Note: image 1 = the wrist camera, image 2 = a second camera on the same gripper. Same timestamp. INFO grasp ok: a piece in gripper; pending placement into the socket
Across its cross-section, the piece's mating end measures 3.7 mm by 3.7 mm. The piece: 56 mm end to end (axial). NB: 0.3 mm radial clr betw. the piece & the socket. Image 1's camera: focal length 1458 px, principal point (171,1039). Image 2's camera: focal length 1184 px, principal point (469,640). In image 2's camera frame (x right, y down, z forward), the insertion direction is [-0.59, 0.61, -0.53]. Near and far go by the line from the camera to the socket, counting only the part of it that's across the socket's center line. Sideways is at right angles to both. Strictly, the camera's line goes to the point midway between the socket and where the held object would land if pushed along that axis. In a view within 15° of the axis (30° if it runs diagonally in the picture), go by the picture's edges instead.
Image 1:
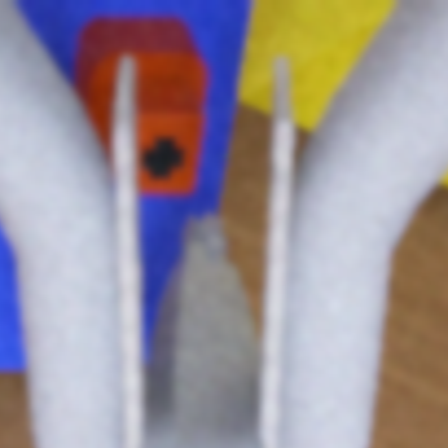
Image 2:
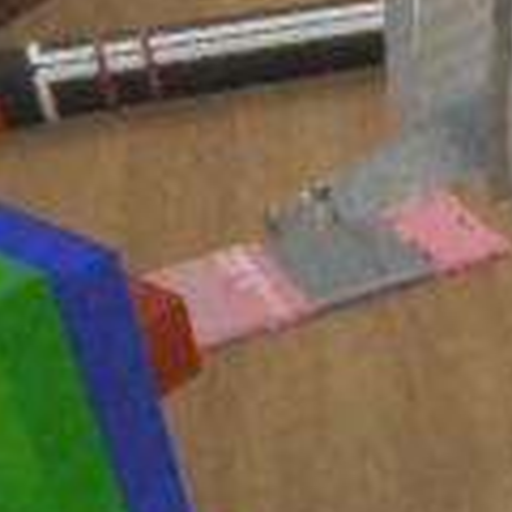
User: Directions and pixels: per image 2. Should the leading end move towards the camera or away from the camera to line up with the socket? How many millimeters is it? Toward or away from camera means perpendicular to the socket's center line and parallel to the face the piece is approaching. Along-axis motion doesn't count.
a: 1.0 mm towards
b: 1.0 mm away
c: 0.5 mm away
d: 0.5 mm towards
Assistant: b
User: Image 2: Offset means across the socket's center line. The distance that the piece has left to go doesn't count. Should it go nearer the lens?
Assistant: No
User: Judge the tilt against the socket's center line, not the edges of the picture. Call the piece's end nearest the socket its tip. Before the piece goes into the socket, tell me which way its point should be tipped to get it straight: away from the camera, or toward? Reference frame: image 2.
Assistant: Toward
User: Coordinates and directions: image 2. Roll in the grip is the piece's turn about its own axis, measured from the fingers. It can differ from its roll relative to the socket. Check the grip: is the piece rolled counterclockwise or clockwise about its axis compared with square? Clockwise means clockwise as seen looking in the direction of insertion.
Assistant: clockwise
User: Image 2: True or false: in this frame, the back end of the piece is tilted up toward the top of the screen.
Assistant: False
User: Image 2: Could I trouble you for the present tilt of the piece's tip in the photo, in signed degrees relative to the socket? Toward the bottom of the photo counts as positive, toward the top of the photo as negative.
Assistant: -5°
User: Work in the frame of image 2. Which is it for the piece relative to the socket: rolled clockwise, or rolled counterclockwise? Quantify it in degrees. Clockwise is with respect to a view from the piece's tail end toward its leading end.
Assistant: Unclear from this view: somewhere between 30 degrees clockwise and 0 degrees. A closer look or another angle would help.
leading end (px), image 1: (203,232)
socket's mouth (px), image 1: (162,158)
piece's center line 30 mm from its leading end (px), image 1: (202,431)
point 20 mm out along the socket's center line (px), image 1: (215,290)
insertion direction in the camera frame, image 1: [-0.24, -0.87, 0.44]
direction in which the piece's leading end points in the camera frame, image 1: [0.02, -0.84, 0.55]
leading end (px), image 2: (272,230)
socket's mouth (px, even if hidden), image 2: (164,319)
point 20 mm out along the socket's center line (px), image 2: (315,224)
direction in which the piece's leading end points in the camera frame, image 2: [-0.78, 0.52, -0.33]
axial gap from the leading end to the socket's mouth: 14.4 mm
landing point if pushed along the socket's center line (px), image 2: (159,301)
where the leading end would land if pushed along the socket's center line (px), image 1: (165,139)
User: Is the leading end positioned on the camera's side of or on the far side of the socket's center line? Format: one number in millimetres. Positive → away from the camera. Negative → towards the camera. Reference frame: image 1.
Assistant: -1.6
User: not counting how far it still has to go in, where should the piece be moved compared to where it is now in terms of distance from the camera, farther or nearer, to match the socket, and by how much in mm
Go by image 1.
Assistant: farther, 1.6 mm
